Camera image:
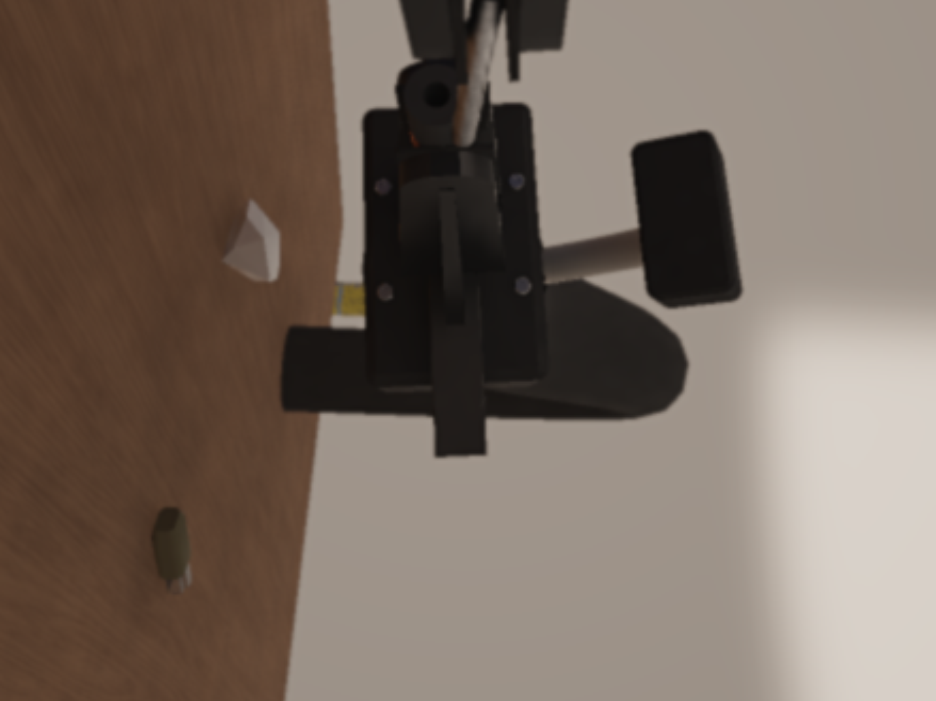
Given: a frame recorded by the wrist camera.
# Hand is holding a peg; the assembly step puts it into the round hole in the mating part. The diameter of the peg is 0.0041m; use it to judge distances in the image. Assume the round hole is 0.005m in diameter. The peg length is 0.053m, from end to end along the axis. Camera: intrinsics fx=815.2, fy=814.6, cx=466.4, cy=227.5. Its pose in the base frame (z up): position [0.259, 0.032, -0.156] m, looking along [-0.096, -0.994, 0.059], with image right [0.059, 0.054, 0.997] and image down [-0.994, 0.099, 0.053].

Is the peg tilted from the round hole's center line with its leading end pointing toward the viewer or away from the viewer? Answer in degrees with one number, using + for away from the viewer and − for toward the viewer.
0
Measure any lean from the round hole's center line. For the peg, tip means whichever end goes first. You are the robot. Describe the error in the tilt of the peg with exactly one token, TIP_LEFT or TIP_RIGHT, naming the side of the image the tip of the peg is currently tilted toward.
TIP_LEFT
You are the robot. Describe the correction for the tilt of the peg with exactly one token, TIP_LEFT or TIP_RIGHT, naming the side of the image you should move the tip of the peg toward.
TIP_RIGHT
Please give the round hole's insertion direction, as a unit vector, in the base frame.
[-0.30, -0.95, 0.07]
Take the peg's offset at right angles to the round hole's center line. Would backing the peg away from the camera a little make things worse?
No
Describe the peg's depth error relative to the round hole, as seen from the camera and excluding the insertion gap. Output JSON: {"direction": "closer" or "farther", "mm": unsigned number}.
{"direction": "closer", "mm": 8.9}
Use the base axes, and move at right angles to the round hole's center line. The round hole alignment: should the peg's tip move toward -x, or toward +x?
+x
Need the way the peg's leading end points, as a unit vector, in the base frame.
[-0.30, -0.95, 0.01]
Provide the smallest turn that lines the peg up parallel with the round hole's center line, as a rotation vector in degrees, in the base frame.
[-3, 1, 0]
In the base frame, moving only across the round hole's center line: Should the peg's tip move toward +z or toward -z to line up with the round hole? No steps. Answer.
-z
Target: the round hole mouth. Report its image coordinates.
[436, 94]
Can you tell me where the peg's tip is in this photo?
[462, 135]
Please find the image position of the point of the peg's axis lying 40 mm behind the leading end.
[481, 34]
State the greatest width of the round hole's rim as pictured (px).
28 px
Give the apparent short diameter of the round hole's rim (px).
26 px
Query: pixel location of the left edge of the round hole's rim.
[422, 95]
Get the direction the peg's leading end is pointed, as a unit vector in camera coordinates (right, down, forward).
[-0.06, 0.21, 0.98]
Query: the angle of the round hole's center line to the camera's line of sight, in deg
21°
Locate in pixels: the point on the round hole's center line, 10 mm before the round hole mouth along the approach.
[434, 72]
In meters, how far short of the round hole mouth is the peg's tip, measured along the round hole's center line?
0.0032 m
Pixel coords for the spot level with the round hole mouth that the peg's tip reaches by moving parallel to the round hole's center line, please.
[462, 141]
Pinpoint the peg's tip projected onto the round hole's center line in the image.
[436, 88]
